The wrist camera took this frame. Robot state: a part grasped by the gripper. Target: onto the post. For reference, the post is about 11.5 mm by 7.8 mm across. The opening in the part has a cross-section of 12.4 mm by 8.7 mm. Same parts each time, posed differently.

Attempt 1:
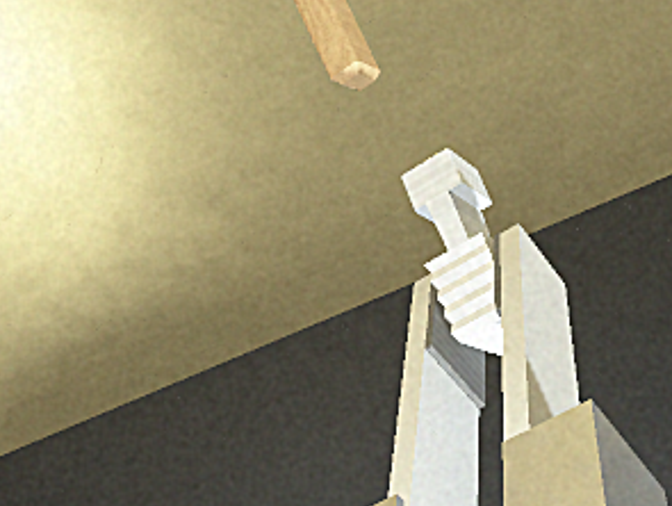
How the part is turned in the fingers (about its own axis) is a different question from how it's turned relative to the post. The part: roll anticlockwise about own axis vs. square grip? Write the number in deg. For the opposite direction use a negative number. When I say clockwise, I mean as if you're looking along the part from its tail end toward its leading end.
-3

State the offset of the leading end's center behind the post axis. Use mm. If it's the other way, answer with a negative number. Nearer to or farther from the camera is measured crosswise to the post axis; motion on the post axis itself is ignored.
-3.1

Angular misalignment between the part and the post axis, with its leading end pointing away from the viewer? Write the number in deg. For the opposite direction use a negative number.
11
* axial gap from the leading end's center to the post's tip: 27.7 mm

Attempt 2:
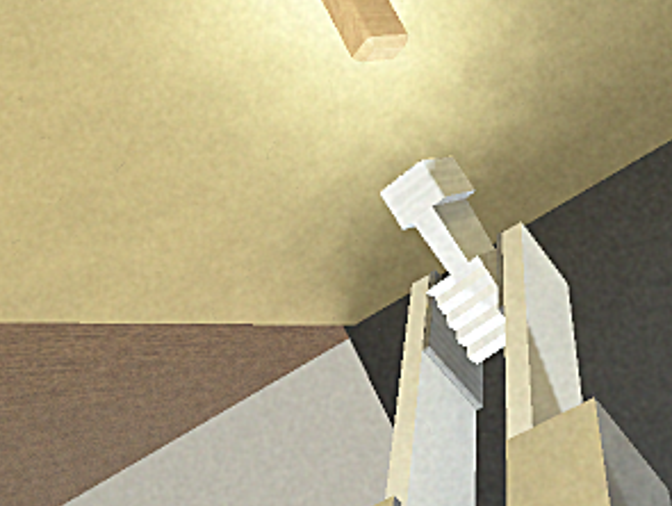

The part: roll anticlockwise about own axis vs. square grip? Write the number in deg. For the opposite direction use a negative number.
6

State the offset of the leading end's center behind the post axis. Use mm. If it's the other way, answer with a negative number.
3.1

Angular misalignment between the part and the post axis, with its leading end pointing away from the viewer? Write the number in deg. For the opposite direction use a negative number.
-6
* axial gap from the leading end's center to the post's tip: 24.9 mm

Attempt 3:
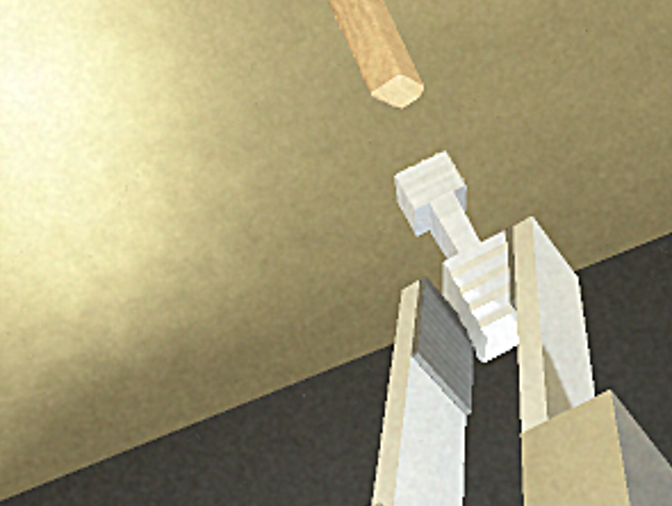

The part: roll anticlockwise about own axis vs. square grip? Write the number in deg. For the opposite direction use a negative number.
-28

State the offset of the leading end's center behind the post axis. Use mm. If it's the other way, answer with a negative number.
11.4

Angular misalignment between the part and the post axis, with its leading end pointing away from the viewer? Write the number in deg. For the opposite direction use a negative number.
2
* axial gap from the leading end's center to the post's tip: 12.7 mm

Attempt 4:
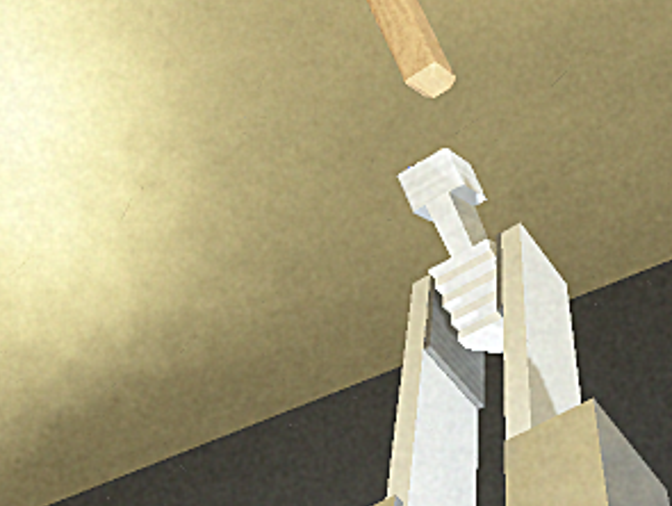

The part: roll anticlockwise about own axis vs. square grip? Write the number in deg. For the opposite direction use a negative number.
-5

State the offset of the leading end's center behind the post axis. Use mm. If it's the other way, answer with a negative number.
7.3

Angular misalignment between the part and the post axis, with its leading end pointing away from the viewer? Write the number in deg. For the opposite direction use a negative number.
-1
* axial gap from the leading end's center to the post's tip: 13.3 mm

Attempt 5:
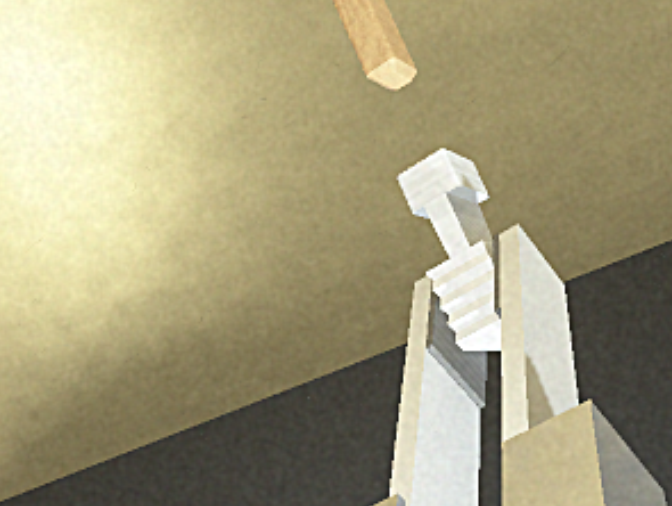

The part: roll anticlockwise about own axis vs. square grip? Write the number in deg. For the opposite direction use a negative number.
0

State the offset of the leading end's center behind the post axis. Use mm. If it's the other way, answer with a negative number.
0.0

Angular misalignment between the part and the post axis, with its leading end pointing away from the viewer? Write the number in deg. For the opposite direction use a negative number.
0
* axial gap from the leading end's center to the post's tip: 22.1 mm

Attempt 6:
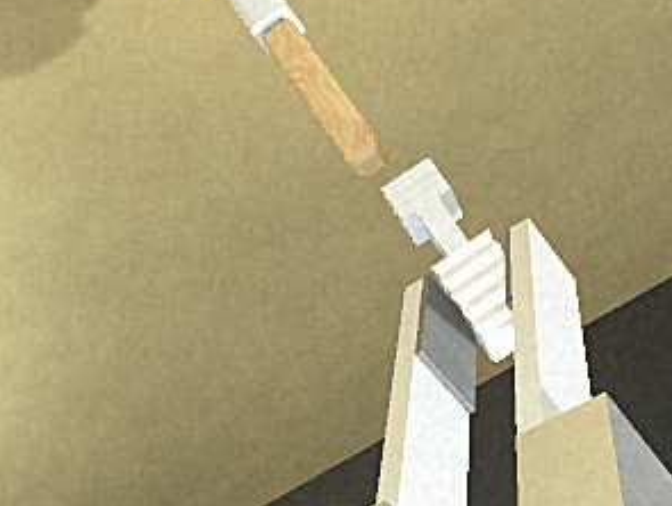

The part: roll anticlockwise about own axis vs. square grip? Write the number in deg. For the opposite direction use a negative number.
-20

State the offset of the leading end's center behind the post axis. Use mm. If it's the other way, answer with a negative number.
-0.9

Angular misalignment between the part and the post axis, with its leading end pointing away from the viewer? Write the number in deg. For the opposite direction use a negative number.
3
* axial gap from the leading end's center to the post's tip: 9.9 mm

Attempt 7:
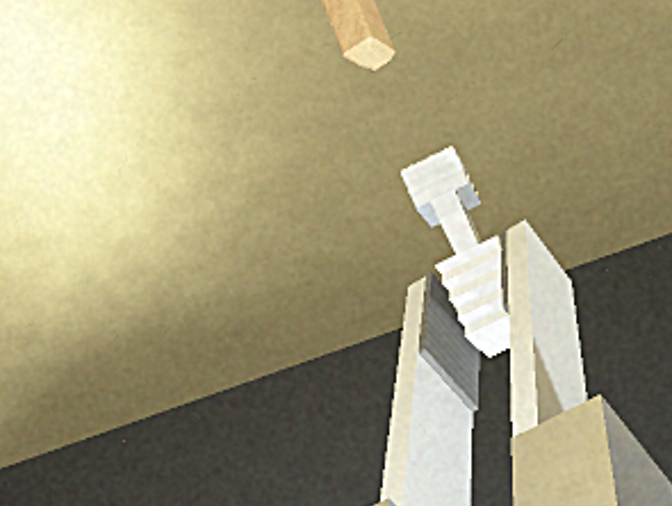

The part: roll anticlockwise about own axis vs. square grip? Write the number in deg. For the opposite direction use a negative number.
-15

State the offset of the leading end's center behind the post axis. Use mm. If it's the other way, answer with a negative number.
2.9

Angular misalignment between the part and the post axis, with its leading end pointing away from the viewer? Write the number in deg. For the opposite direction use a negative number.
1
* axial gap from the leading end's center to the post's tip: 27.0 mm

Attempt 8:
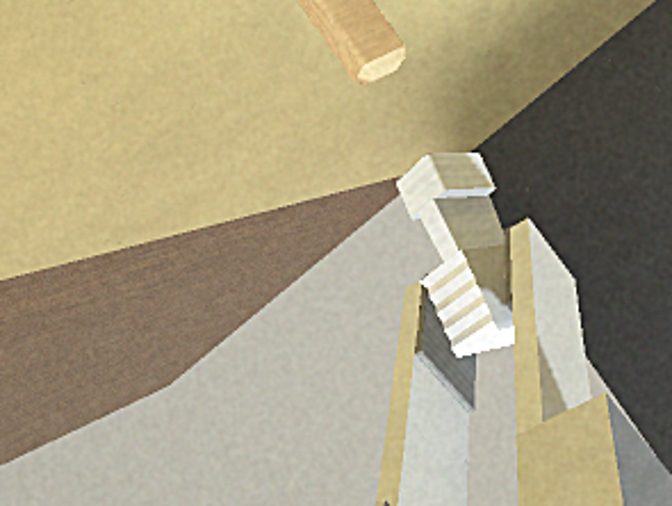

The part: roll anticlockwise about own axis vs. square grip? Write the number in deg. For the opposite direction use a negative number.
21

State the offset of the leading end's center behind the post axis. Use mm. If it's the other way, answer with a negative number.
3.7

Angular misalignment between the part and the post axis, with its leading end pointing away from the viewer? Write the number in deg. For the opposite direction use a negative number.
12
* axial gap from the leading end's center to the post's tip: 21.9 mm
